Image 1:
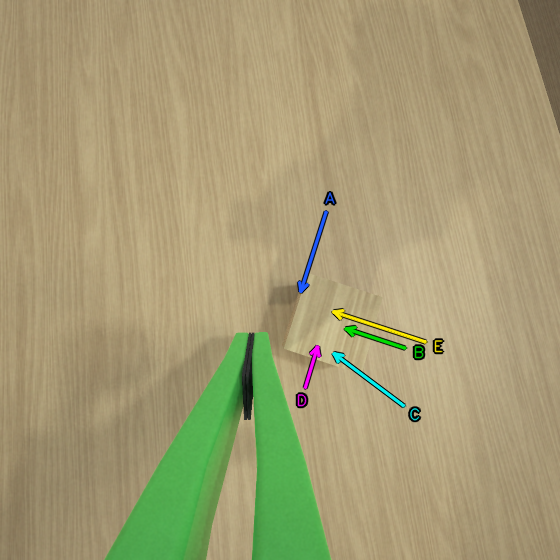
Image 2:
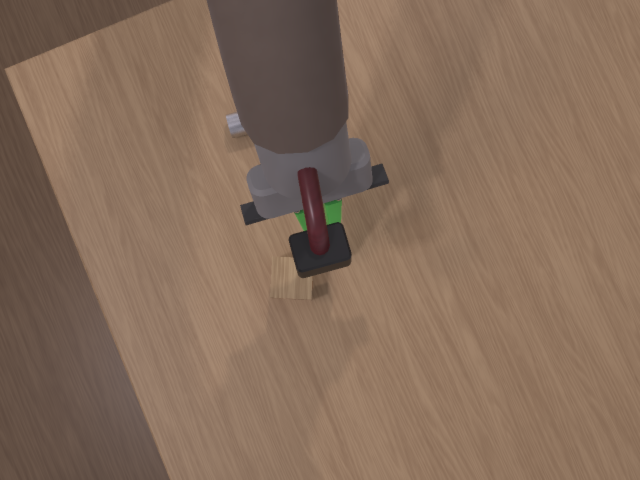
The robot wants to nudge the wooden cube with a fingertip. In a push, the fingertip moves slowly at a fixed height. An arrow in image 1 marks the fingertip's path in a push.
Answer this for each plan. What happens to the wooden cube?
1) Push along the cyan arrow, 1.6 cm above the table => It slides, and turns clockwise by about 25° (seen from above).
